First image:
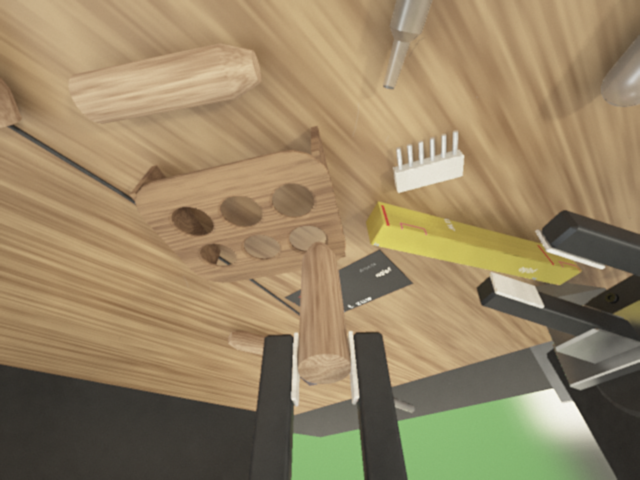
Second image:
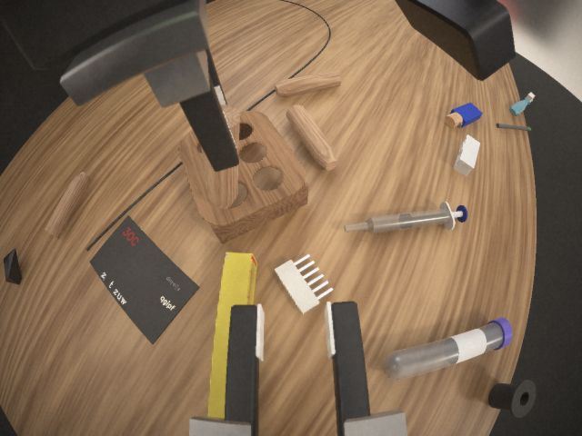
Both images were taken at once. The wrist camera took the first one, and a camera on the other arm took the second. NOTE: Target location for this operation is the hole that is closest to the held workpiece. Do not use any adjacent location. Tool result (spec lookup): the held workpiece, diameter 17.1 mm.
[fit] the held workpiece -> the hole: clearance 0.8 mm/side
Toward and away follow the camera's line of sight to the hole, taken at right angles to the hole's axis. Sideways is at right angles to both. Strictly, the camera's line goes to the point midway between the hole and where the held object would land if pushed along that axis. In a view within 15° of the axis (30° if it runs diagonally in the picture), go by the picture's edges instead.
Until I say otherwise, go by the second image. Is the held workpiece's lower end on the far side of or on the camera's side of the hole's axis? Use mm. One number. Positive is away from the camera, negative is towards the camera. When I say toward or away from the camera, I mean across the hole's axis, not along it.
-4.4
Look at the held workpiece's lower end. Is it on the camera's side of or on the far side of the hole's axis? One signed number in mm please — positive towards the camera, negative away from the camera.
4.4
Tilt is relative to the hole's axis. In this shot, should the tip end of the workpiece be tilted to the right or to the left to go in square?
It should be tilted to the right.
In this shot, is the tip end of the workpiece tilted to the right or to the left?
It's tilted to the left.
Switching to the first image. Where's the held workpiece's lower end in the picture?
(318, 249)
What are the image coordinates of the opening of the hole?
(307, 240)
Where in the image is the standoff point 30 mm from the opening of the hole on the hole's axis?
(307, 290)
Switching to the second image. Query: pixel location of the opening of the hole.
(231, 193)
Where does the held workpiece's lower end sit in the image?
(223, 202)
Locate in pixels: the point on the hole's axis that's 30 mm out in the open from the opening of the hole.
(219, 162)
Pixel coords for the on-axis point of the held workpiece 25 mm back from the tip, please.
(221, 176)
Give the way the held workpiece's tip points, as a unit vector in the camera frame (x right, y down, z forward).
[-0.18, 0.48, 0.86]
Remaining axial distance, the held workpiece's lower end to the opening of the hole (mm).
1.1 mm
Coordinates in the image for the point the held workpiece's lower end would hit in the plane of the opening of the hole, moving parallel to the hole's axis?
(224, 203)
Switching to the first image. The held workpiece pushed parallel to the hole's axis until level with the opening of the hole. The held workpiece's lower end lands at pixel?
(318, 247)
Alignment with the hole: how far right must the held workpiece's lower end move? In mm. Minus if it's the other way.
-5.7
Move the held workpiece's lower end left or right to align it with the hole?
Left
